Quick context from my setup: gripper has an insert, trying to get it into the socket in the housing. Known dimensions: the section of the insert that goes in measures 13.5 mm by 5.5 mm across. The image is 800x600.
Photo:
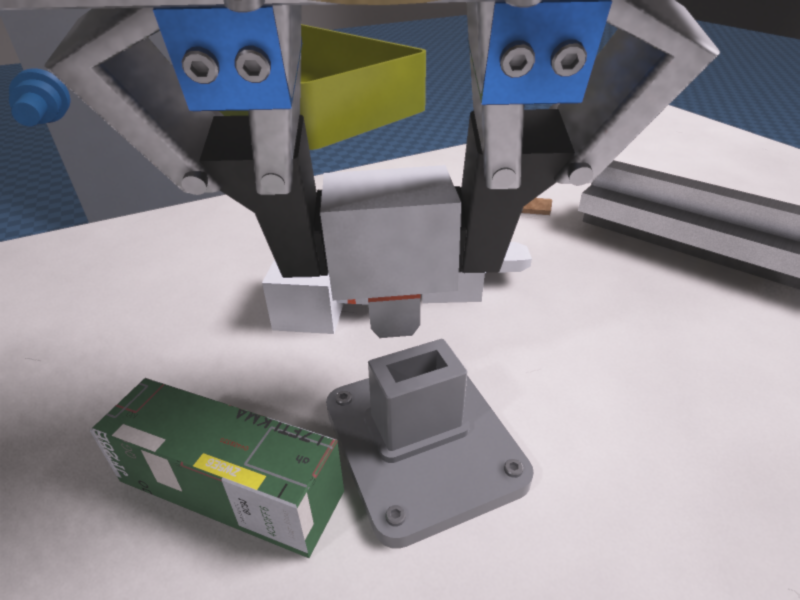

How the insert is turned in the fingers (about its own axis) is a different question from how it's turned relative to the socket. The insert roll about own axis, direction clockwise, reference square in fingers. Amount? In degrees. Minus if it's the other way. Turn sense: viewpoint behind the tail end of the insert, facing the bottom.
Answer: -3
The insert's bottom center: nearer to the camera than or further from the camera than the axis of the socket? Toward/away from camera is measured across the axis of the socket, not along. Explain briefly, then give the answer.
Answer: Bottom at (395, 332), socket at (417, 365)
Gap along the axis ≈ 0.3 mm
Pushed straight in, it lands at (395, 333)
Its miss has a component of 32.3 px further from the camera
Scale that way ≈ 2.55 px/mm
Offset = 32.3 / 2.55 = 12.7 mm
=> further
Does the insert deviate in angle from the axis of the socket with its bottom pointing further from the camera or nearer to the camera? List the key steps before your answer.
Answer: Bottom at (395, 332)
30 mm back along its center line: (390, 238)
If it were straight, that would be at (393, 239)
The difference has a component of 1.9 px further from the camera
At about 2.13 px/mm, that's 1.9 / 2.13 = 0.9 mm
Its tail end leans asin(0.9 / 30) = 2° that way, so its bottom points nearer to the camera
=> nearer
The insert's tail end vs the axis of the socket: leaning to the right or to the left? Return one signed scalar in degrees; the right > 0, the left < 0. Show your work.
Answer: Bottom at (395, 332)
30 mm back along its center line: (390, 238)
If it were straight, that would be at (393, 239)
The difference has a component of 2.9 px to the left
At about 4.1 px/mm, that's 2.9 / 4.1 = 0.7 mm
Its tail end leans asin(0.7 / 30) = 1° that way, so its bottom points to the right
=> -1
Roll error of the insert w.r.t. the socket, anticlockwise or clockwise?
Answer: clockwise
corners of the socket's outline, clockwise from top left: (385, 365), (436, 349), (448, 366), (395, 382)
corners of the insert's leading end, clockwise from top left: (378, 329), (411, 327), (412, 335), (379, 338)
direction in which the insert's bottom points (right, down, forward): [0.04, 0.81, 0.59]
